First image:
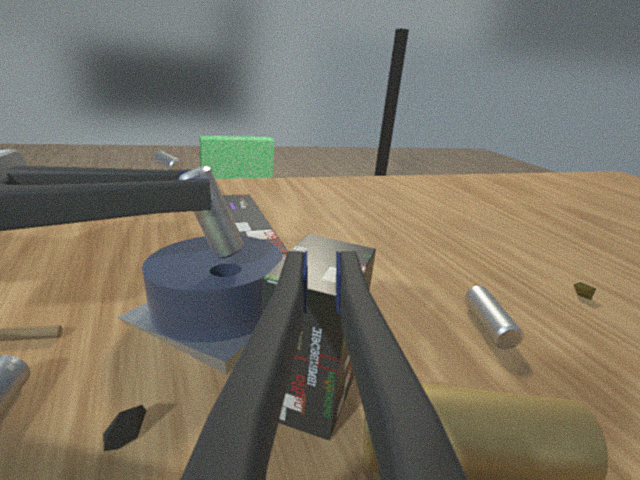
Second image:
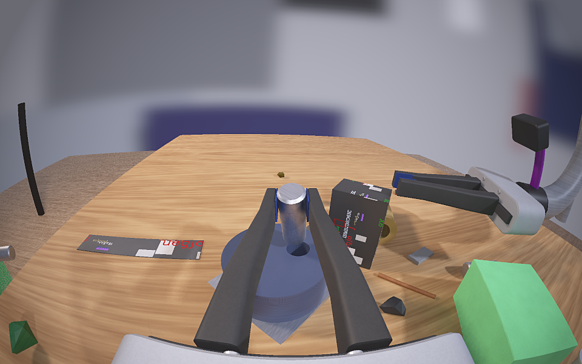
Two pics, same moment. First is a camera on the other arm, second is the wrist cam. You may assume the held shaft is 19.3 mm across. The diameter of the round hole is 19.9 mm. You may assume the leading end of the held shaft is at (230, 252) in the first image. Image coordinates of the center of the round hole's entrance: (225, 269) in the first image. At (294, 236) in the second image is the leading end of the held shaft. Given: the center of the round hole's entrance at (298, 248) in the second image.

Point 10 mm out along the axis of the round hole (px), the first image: (224, 255)
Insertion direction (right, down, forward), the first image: [-0.01, 0.93, 0.36]
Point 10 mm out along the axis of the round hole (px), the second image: (298, 239)
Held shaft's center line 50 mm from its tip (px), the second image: (291, 194)
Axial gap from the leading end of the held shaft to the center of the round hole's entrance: 10.3 mm
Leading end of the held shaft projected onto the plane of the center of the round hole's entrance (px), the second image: (294, 245)
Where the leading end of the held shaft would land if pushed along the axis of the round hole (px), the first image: (231, 267)
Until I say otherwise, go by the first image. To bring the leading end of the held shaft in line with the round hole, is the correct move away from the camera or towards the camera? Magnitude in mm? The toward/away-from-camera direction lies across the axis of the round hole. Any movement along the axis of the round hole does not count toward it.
Towards, 2.8 mm
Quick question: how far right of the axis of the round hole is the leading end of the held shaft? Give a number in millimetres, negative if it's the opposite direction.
3.6
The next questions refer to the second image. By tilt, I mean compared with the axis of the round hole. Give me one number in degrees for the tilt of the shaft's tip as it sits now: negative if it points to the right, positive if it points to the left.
-2°
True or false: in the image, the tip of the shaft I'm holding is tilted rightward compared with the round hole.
True
